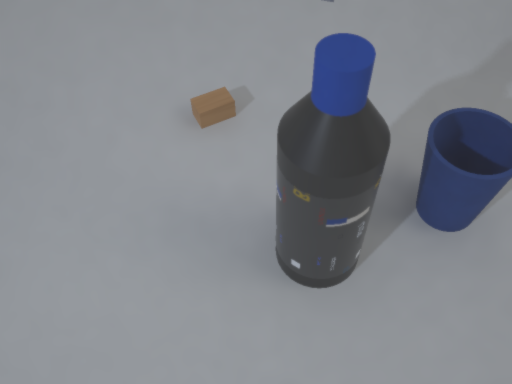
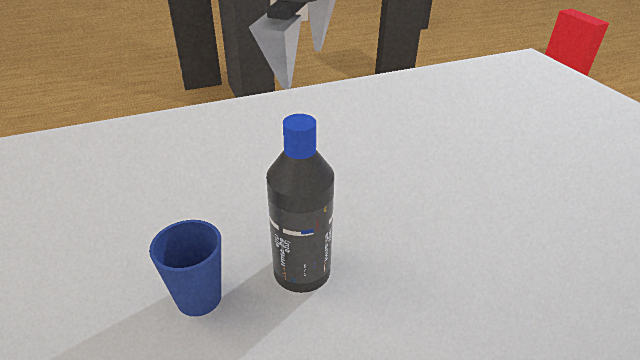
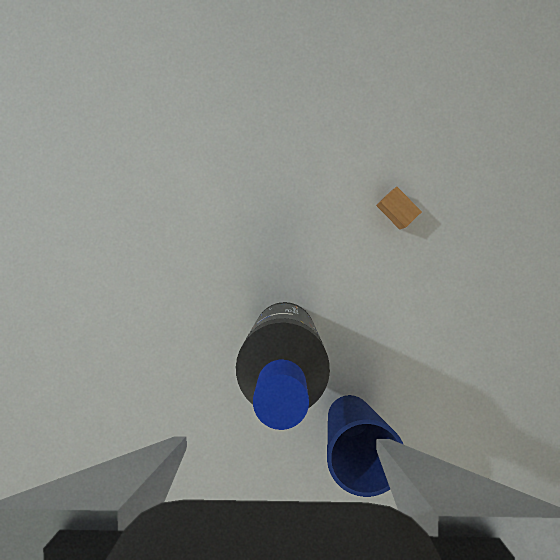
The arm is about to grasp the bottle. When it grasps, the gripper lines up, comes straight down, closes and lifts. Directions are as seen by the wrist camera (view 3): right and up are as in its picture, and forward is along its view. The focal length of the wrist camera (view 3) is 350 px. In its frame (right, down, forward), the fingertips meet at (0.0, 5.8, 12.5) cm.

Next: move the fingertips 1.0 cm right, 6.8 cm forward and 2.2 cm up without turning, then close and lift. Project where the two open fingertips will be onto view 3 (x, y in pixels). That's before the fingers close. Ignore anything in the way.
(236, 346) and (360, 346)

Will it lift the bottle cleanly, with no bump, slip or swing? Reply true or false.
false

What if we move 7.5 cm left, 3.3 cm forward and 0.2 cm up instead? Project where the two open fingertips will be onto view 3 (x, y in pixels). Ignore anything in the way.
(40, 403) and (189, 405)

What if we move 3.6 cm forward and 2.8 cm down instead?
(207, 465) and (354, 467)

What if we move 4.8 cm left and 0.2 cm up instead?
(53, 435) and (242, 437)

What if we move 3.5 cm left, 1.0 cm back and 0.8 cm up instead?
(73, 431) and (278, 433)
